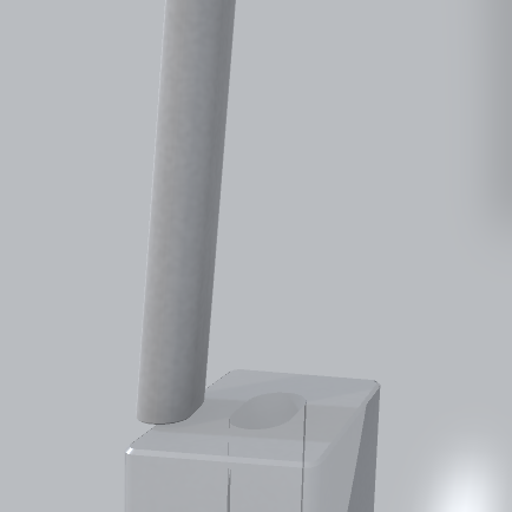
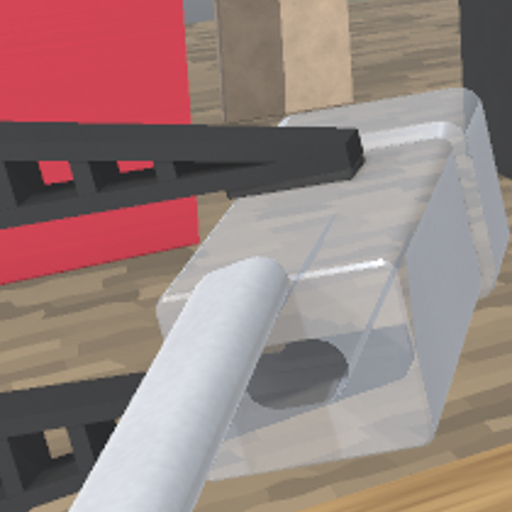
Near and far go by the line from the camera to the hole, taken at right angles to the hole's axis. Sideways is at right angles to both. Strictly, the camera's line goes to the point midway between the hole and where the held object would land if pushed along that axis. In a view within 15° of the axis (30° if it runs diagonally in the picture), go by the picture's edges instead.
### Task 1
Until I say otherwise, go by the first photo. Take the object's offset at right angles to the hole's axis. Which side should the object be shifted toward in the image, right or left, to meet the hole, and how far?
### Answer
Right, 9.7 mm
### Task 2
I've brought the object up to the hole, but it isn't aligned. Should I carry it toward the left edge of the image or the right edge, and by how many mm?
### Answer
The right edge, 9.7 mm
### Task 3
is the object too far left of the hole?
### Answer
yes
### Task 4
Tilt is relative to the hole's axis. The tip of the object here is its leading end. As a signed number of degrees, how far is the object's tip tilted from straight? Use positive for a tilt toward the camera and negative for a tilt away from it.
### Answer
+2°
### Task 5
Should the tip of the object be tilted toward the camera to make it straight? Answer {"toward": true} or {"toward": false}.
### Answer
{"toward": false}
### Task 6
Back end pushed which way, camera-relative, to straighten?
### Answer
Toward the camera.
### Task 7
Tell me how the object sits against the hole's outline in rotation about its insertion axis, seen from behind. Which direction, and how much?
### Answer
Counterclockwise, 11 degrees
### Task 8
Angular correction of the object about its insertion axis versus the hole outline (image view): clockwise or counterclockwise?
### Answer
clockwise
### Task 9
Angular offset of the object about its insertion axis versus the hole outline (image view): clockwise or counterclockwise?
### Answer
counterclockwise
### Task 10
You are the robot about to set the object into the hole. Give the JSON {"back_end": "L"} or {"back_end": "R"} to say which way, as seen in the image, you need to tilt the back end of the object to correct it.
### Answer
{"back_end": "L"}
